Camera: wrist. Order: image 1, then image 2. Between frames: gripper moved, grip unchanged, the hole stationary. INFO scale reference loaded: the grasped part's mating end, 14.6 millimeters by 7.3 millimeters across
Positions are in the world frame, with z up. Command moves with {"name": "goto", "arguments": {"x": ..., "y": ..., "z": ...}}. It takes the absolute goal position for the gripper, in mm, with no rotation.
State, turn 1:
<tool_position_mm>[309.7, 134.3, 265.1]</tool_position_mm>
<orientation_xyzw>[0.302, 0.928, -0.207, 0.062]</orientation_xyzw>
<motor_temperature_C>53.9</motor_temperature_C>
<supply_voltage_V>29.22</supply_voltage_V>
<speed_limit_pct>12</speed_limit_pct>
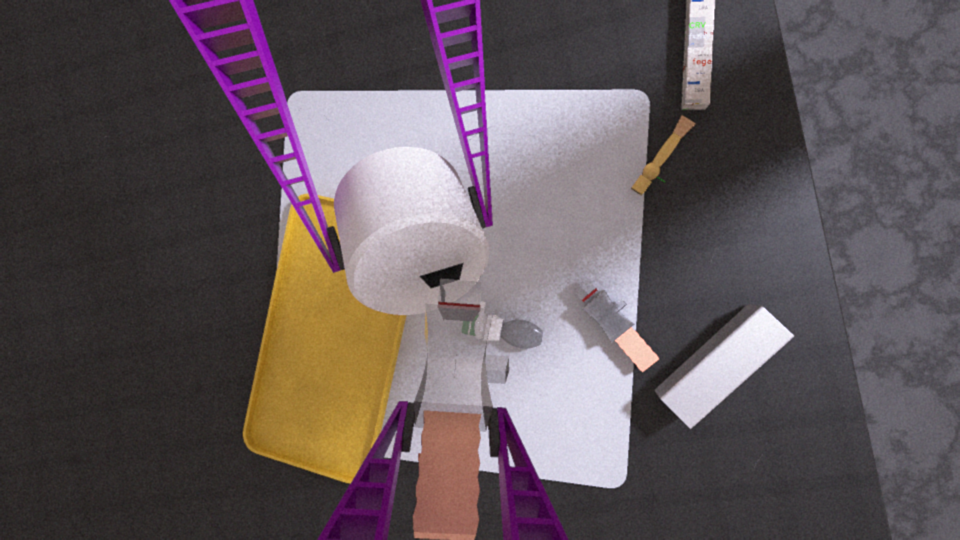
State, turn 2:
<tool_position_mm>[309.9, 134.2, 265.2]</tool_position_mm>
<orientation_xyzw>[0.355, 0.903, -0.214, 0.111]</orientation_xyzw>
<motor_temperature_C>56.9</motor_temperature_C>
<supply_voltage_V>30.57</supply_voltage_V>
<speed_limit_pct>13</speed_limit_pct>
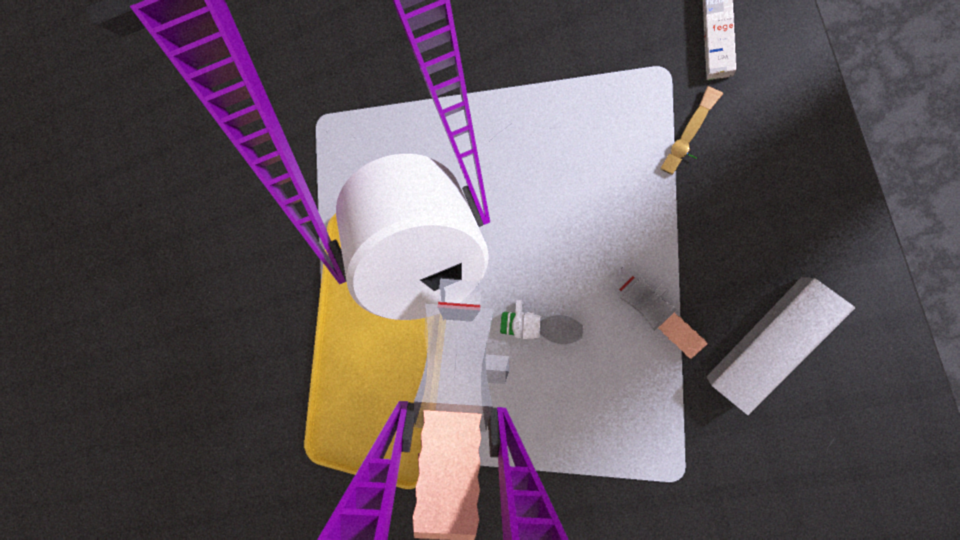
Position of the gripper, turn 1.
[309.7, 134.3, 265.1]
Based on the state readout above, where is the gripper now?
[309.9, 134.2, 265.2]
